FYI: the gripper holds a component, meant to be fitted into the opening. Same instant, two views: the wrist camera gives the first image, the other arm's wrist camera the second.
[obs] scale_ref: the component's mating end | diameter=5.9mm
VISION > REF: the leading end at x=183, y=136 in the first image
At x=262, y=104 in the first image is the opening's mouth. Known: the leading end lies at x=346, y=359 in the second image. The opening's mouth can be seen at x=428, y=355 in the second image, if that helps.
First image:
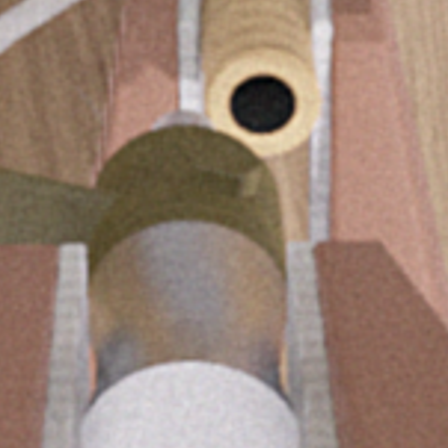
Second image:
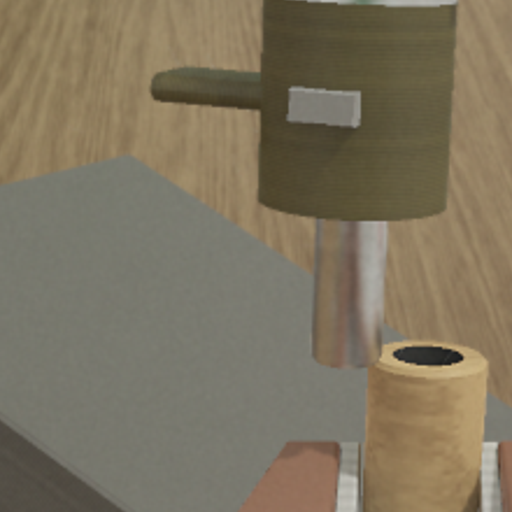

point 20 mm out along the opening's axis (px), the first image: x=273, y=214
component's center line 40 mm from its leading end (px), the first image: x=188, y=392
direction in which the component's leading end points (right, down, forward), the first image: [0.02, -0.39, 0.92]
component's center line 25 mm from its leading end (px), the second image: x=358, y=54
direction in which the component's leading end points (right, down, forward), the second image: [-0.05, 0.97, 0.25]
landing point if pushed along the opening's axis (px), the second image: x=346, y=361
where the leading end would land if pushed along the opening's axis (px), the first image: x=183, y=135
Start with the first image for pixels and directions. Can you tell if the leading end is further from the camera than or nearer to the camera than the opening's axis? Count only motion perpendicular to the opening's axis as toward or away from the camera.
further
